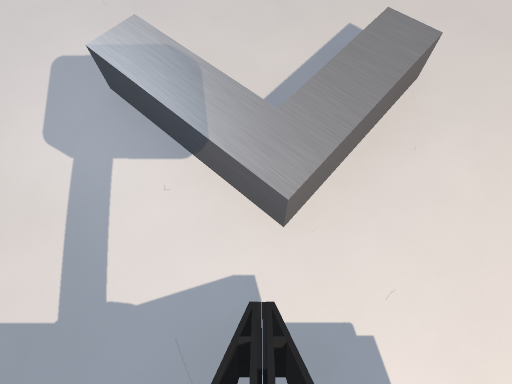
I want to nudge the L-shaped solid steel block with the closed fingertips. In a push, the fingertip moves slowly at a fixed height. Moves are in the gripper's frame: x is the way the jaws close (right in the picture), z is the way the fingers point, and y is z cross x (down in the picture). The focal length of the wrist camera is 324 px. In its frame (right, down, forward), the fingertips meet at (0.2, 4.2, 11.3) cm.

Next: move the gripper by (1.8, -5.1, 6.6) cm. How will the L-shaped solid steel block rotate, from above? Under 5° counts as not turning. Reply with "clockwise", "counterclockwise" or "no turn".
counterclockwise

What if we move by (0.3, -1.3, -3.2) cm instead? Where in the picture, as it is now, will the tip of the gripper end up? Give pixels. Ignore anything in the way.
(276, 376)

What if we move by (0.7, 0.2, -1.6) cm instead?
(284, 357)

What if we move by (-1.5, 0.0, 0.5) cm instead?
(219, 303)
